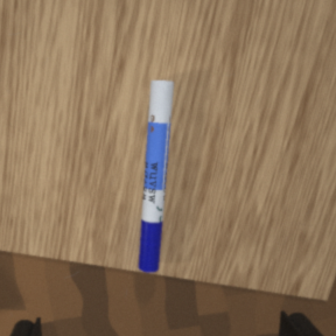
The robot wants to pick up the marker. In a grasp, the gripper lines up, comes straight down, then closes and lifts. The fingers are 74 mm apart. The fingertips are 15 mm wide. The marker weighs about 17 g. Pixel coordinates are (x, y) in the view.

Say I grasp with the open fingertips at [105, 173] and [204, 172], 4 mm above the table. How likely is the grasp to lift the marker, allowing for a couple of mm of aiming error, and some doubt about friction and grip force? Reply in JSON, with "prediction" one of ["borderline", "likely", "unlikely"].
{"prediction": "likely"}
